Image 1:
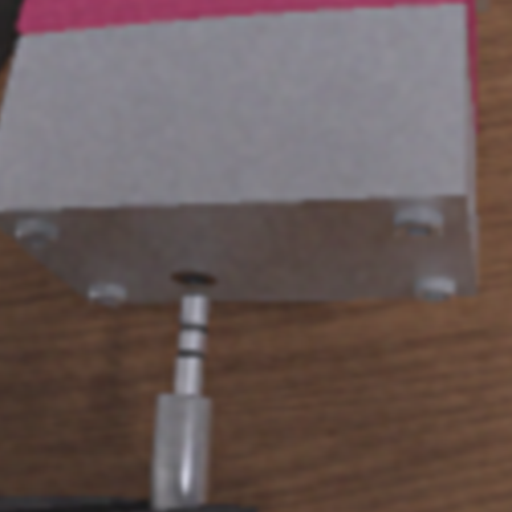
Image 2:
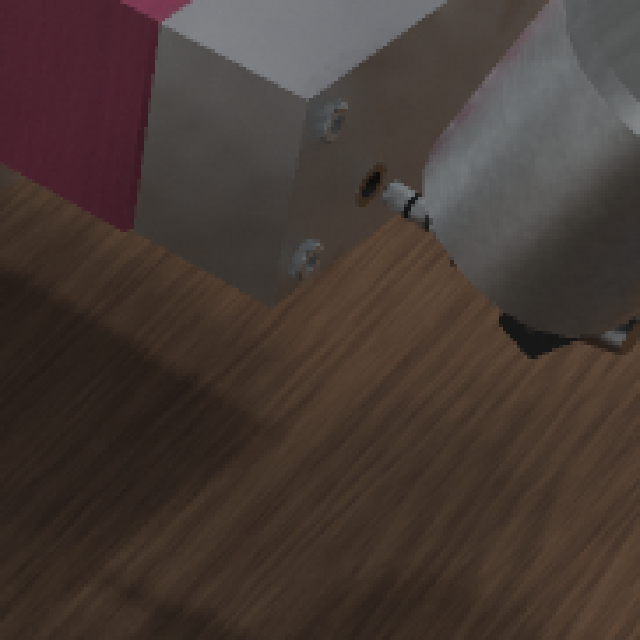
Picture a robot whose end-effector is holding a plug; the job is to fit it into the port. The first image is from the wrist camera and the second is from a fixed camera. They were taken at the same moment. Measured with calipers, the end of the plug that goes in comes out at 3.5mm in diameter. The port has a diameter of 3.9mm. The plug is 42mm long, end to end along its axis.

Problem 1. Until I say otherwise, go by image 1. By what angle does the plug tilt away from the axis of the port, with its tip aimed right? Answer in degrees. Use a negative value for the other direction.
0.4
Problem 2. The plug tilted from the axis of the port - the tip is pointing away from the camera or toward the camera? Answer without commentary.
Toward
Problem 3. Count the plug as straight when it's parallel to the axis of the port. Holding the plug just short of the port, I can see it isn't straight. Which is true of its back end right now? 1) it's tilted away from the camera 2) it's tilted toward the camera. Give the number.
1
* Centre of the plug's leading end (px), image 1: (196, 295)
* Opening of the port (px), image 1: (194, 278)
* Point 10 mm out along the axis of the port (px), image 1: (187, 351)
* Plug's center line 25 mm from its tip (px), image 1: (181, 485)
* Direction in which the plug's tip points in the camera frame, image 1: [0.00, -0.93, 0.37]
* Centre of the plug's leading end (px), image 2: (387, 190)
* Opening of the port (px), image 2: (371, 185)
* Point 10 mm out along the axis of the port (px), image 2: (429, 216)
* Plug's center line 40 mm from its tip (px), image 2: (623, 332)
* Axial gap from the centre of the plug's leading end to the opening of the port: 2.3 mm
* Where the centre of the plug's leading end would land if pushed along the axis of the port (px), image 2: (373, 183)
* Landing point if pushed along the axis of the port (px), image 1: (198, 278)
